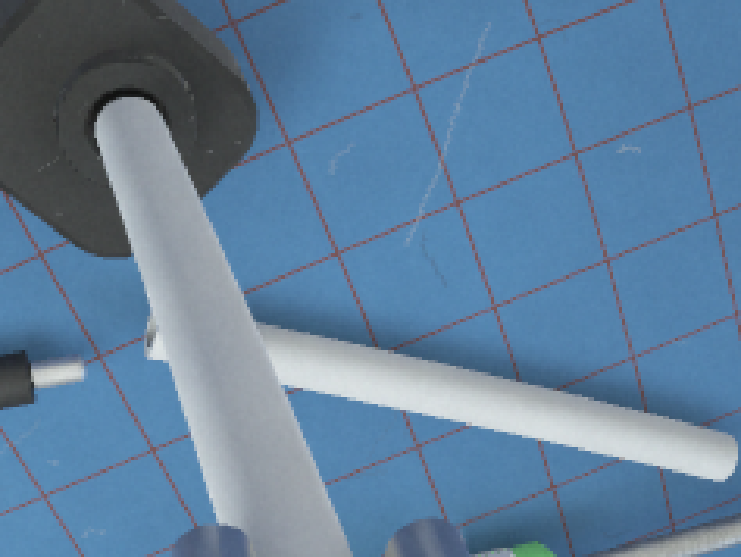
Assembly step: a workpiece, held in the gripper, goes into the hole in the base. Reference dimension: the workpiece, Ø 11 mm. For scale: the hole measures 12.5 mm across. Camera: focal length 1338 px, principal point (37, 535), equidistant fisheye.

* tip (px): (129, 128)
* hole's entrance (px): (127, 126)
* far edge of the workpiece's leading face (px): (135, 159)
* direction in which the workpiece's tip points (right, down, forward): [-0.08, -0.62, 0.78]
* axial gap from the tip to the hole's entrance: 2 mm
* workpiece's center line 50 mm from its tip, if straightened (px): (158, 271)
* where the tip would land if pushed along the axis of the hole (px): (128, 124)
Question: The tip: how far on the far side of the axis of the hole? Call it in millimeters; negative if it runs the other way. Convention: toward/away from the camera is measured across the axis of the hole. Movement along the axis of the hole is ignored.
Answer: 0
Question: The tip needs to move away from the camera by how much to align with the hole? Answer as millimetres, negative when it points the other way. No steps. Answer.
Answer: 0
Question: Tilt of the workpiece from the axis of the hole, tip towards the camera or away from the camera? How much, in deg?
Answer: towards, 1 deg
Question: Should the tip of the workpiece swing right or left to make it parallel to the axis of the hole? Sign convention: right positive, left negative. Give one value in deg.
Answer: 4
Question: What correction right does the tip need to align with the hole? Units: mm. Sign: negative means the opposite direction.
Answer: 0
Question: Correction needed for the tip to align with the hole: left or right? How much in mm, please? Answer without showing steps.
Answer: 0 mm
